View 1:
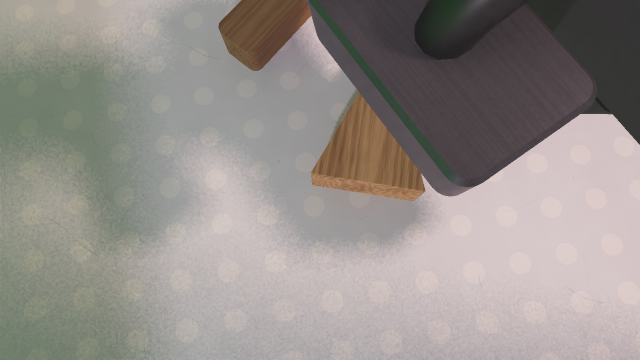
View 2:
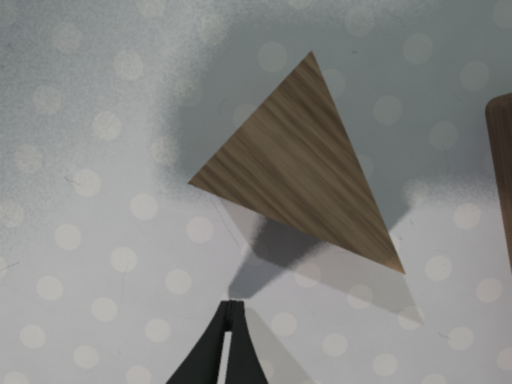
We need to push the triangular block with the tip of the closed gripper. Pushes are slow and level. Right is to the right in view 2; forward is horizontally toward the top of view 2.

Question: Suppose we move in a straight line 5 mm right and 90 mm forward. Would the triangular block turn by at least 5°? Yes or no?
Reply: Yes

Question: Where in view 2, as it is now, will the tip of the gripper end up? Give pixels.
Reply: (241, 103)

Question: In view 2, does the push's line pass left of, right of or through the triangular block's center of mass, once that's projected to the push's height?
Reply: Left of it
